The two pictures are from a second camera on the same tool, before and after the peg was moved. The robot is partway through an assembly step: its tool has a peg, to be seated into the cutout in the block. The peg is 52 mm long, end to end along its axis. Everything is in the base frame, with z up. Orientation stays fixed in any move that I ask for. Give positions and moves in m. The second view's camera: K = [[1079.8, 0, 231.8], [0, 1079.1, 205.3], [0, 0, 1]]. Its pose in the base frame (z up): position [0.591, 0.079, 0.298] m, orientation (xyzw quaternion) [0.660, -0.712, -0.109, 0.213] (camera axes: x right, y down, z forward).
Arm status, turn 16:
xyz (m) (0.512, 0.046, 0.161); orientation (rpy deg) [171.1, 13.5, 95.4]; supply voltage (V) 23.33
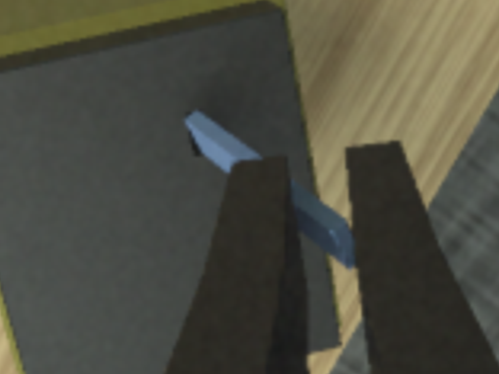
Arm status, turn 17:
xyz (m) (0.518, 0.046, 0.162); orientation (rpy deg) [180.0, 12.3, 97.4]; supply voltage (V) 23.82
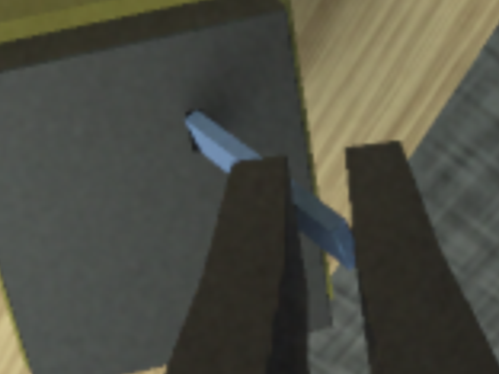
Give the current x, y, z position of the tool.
(0.518, 0.046, 0.162)
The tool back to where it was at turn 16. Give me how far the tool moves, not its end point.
(-0.006, 0.000, -0.001)
